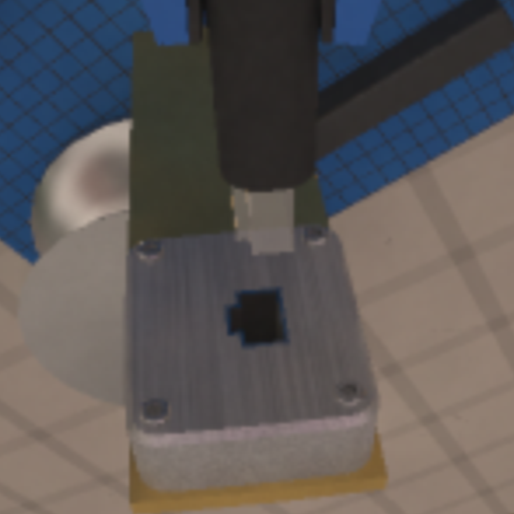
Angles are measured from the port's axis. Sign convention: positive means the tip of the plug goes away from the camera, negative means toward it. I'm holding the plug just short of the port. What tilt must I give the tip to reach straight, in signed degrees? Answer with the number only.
-4
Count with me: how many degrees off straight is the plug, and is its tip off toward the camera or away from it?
4 degrees, away from the camera.
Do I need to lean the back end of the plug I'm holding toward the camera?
No.
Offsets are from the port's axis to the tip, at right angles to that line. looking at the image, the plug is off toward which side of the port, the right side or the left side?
the right side
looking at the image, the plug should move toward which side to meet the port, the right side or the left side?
the left side
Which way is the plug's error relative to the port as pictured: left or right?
Right
